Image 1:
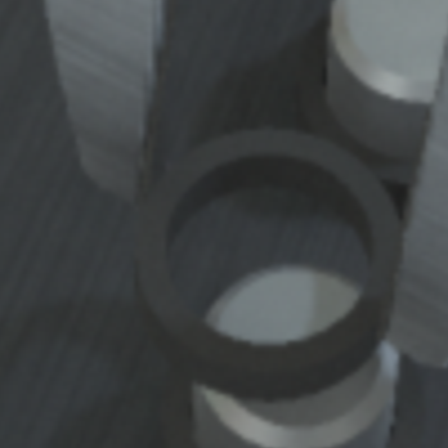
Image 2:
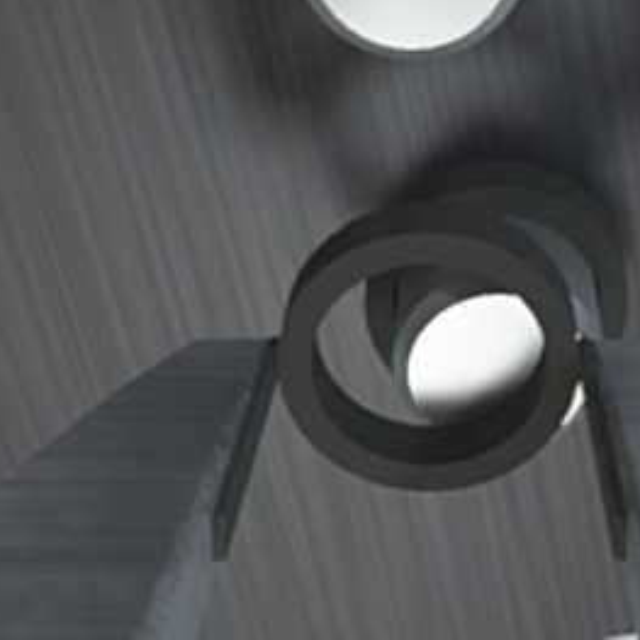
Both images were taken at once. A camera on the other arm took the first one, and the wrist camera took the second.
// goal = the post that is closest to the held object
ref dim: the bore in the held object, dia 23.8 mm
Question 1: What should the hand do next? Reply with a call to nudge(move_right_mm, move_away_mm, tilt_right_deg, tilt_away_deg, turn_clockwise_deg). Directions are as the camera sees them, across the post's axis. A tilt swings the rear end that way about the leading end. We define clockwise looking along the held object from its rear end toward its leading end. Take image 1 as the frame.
nudge(4.0, -8.2, 0, 0, 0)
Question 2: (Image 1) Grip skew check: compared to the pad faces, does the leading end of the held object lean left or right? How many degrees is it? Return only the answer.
0.2 degrees right
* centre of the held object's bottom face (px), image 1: x=267, y=278
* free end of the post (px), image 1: x=298, y=347
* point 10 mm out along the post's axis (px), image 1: x=301, y=300
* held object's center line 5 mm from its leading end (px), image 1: x=268, y=254
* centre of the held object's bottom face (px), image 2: x=430, y=330
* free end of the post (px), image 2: x=499, y=374
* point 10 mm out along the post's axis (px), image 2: x=501, y=431
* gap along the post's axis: 0 mm
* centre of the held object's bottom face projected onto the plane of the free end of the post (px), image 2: x=430, y=329
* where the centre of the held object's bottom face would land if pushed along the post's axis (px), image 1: x=267, y=279
